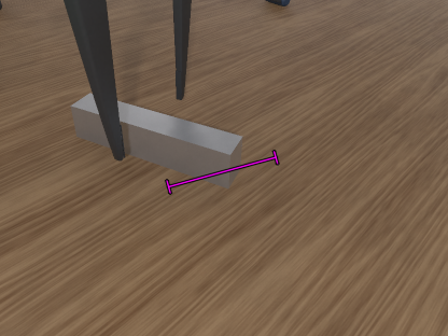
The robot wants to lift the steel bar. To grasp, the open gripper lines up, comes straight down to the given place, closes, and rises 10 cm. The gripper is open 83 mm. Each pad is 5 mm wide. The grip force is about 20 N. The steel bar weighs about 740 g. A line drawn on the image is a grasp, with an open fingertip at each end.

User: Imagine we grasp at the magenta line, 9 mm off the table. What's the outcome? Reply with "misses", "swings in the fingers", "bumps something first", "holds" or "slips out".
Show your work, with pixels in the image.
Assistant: Open fingertips: (168, 186) and (275, 157)
Way in: clear.
The fingers overlap it by 21 mm from their tips.
They meet a corner or a slope.
That's too steep for friction to hold.
Answer: slips out
